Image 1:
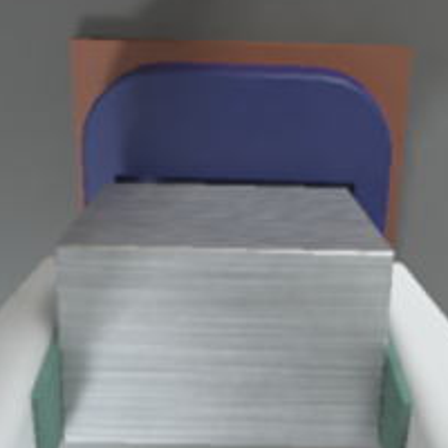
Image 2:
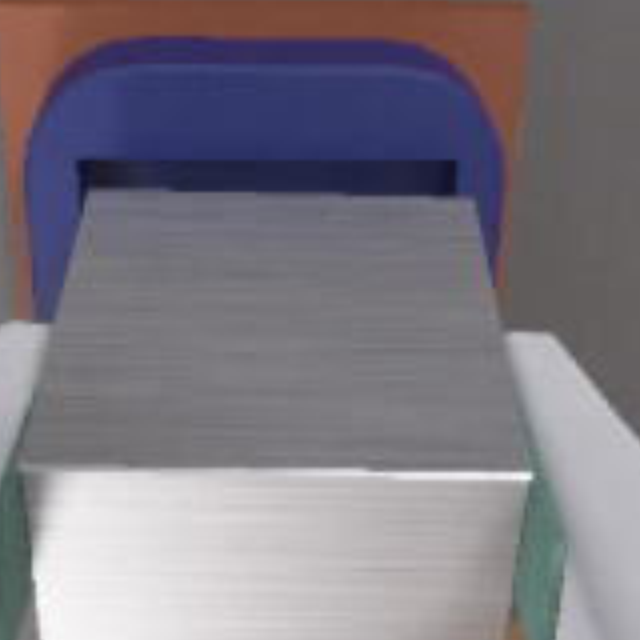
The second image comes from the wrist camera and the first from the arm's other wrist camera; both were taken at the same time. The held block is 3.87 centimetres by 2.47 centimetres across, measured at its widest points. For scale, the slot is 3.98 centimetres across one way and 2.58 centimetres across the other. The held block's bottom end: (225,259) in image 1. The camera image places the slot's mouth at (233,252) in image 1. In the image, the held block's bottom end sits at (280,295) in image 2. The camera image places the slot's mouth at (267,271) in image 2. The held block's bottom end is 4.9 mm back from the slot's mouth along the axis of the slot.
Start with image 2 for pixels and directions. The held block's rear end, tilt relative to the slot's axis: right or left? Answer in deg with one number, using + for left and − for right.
3
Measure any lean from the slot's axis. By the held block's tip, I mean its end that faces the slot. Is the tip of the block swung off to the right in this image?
Yes.
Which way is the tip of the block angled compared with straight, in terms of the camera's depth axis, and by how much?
Toward the camera, 6°
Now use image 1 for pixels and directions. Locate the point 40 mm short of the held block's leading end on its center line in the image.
(223,340)
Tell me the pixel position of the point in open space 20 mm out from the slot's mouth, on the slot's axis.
(227,297)
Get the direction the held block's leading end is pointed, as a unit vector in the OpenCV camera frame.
[-0.02, -0.30, 0.95]
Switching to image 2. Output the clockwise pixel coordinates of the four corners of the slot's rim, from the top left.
(75,158), (458,160), (440,373), (90,376)
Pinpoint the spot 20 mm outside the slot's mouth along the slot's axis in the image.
(274,361)
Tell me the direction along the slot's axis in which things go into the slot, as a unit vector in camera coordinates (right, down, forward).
[-0.07, -0.51, 0.86]
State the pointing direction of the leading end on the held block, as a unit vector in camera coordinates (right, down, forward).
[-0.01, -0.60, 0.80]
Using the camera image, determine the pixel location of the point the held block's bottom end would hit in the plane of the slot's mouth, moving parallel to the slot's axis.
(278,275)
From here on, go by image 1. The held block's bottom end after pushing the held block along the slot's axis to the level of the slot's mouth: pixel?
(226,249)
